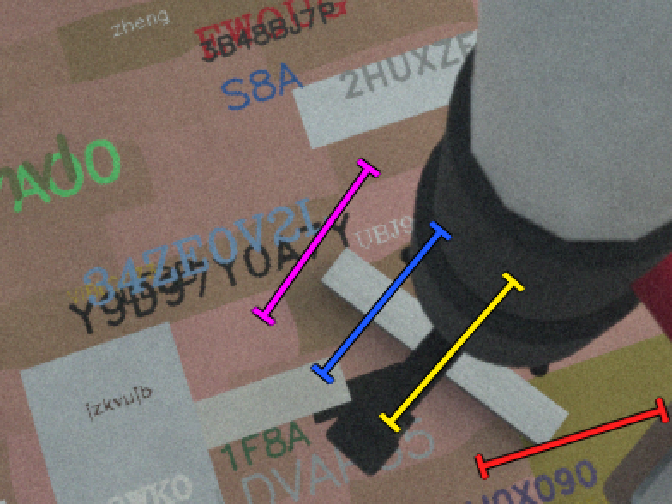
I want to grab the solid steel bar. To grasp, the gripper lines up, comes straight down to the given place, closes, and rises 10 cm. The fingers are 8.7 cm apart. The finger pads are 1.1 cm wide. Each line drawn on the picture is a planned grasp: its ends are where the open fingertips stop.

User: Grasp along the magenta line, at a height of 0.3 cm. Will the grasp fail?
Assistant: Yes.
